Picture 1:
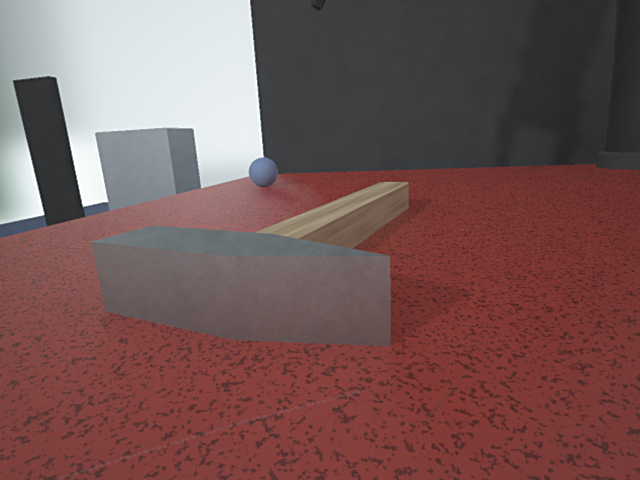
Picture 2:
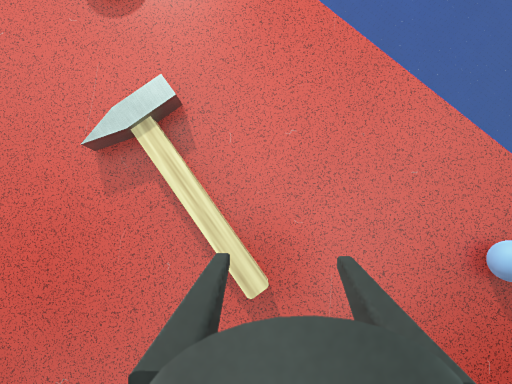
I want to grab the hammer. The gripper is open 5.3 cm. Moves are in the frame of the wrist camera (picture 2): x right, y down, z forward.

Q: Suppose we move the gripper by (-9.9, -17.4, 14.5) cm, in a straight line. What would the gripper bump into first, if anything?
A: Nothing

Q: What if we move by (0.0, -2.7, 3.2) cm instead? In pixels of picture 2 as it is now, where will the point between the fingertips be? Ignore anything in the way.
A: (278, 204)

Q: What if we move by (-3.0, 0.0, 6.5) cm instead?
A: (232, 240)
